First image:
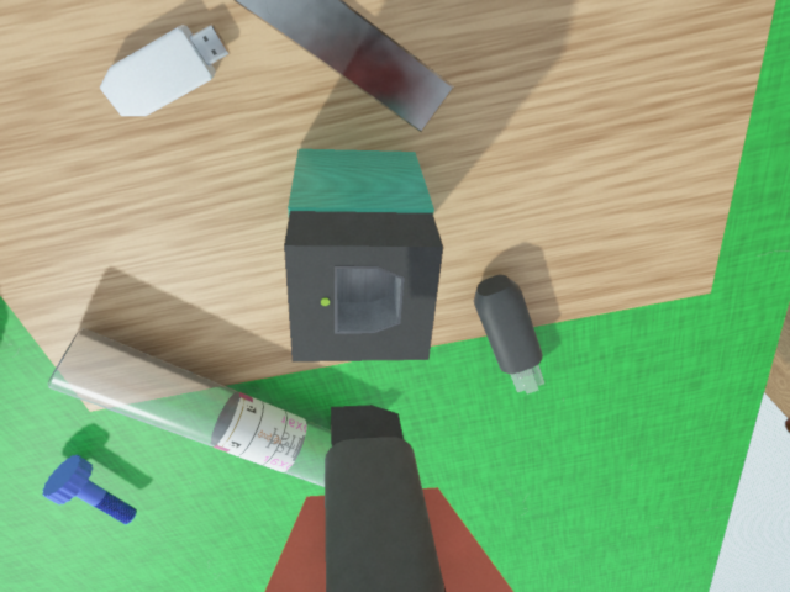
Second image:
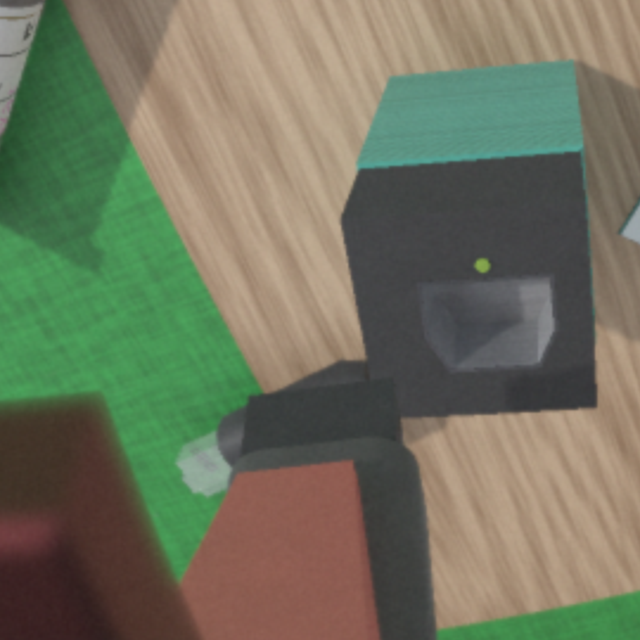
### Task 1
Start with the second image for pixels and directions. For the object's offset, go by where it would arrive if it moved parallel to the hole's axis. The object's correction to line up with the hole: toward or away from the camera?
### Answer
Toward
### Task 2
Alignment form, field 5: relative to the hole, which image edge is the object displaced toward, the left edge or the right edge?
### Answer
Left edge
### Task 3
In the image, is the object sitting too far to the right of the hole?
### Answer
No
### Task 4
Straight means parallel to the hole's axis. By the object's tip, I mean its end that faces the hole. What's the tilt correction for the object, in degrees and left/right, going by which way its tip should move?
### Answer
9° right
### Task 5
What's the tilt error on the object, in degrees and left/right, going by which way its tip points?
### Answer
9° left
